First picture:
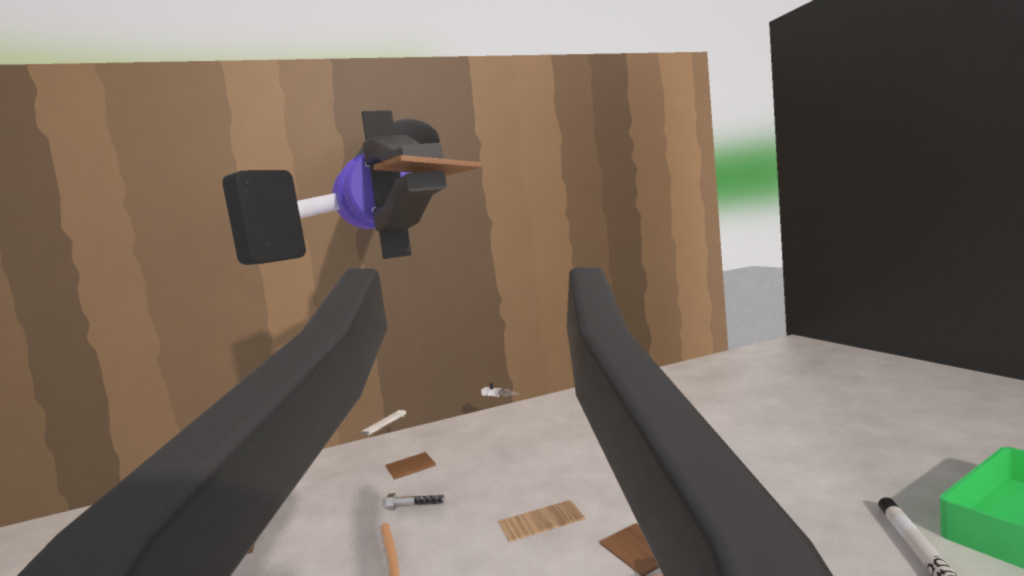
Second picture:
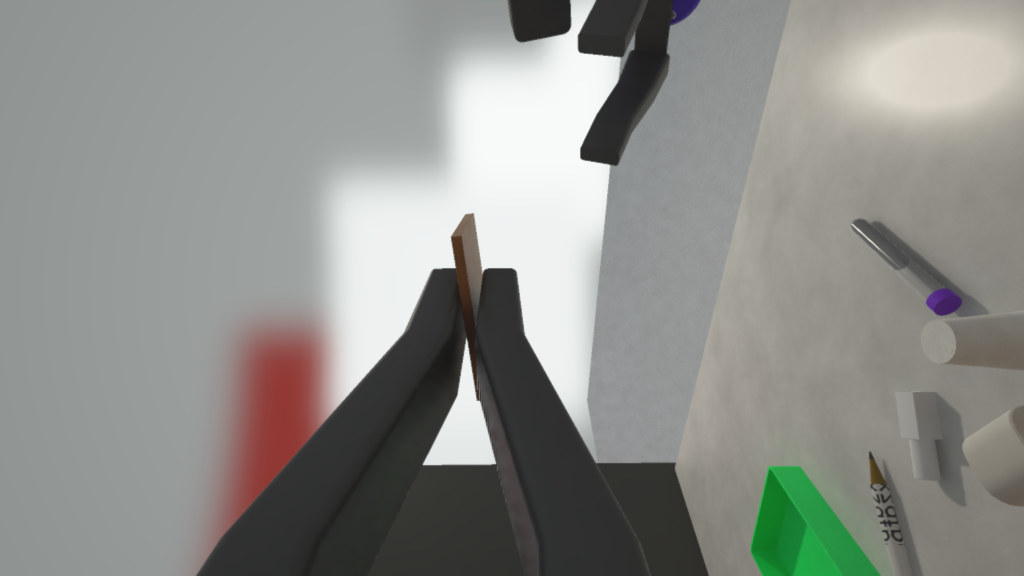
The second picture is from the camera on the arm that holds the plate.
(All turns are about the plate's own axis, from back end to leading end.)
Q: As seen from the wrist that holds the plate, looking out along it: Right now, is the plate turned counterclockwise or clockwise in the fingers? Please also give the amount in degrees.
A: 7 deg counterclockwise
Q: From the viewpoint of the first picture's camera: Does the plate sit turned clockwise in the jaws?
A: Yes
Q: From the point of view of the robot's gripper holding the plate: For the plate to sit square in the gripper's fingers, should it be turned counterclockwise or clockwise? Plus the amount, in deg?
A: 7 deg clockwise
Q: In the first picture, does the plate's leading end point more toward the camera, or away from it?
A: Toward
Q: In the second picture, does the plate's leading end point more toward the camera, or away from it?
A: Away
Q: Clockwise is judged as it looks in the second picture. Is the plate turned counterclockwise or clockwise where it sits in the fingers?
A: Counterclockwise
